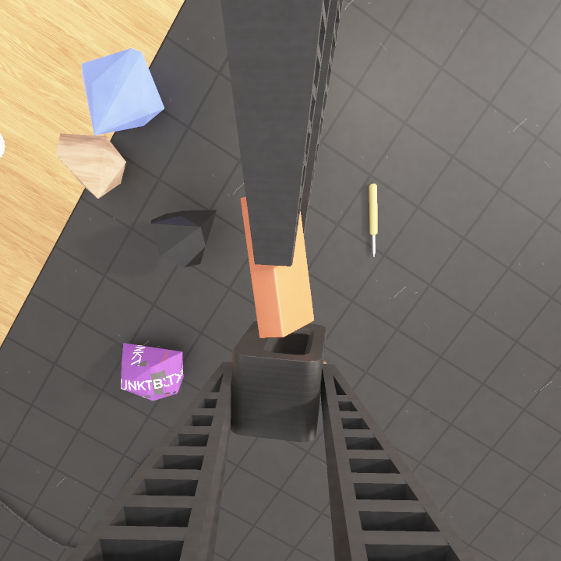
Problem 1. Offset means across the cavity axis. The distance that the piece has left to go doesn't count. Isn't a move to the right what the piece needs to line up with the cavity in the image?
Yes
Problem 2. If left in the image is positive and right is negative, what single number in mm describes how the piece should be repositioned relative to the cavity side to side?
-1.1 mm
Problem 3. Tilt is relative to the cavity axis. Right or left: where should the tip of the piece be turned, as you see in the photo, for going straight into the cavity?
left
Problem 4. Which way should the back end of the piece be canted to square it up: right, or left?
It should be canted right.
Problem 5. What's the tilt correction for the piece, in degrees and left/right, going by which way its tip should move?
11° left
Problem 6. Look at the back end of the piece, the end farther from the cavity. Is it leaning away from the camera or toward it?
Away
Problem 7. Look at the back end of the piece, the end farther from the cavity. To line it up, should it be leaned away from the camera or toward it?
Toward it
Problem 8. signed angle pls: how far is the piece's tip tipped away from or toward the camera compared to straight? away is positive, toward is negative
-5°
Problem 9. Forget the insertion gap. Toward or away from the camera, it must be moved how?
Away from the camera
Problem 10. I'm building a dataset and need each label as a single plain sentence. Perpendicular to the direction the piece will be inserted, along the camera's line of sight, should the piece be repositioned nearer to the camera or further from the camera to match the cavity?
It should be repositioned further from the camera.
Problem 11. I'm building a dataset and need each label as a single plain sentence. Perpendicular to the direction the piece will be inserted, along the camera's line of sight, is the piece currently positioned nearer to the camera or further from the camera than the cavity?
It is positioned nearer to the camera.
